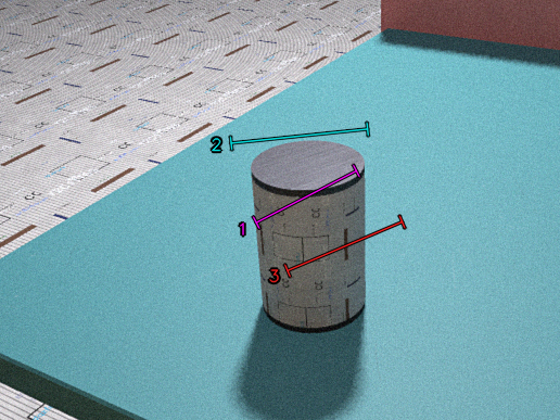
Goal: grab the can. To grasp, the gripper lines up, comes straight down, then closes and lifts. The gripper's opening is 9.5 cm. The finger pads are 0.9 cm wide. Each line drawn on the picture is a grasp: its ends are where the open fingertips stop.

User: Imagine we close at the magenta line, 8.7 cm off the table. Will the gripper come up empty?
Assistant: No.
